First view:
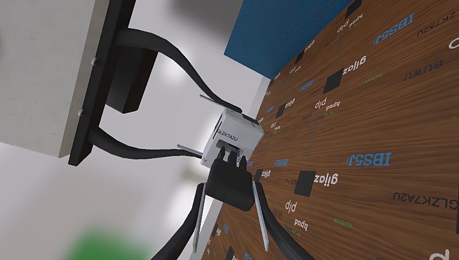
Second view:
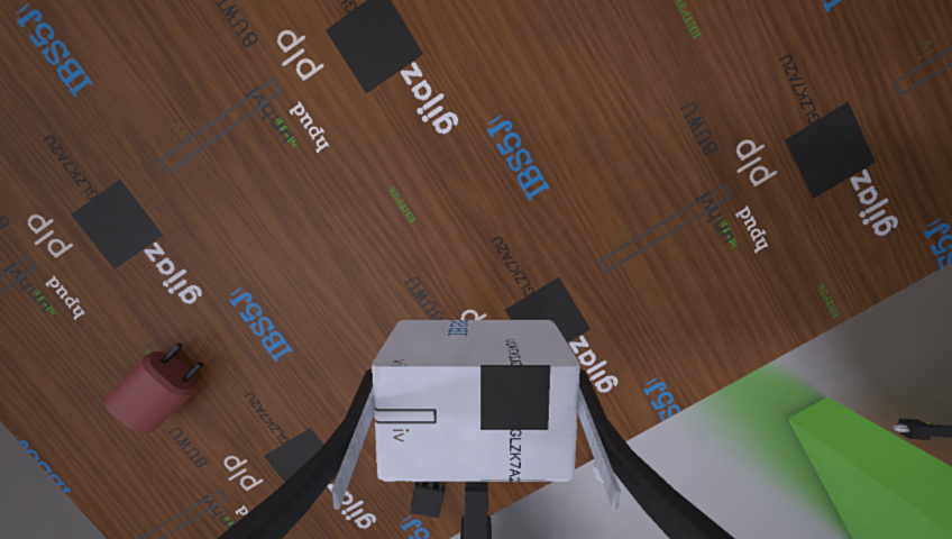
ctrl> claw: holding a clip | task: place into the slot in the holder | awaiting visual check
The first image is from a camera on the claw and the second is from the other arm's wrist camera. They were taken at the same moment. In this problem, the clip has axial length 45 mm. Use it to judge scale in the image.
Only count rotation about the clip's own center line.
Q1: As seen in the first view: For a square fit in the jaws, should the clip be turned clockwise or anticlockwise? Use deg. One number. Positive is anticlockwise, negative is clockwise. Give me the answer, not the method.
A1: +27
